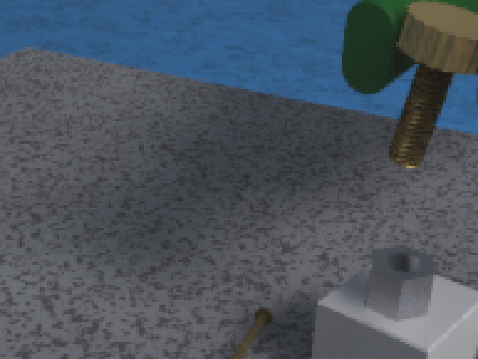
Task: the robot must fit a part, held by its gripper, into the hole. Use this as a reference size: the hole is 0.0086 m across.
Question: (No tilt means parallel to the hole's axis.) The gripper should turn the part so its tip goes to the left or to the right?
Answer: So the tip goes to the right.

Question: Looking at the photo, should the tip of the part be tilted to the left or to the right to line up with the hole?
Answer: To the right.

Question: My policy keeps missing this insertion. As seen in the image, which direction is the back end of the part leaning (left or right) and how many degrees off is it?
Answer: Right, 10 degrees

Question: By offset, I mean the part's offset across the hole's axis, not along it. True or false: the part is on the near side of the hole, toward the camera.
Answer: True

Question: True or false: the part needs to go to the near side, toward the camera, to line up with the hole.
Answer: False

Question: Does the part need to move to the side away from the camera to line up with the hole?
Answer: Yes

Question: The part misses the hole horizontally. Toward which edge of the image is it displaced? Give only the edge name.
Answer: left
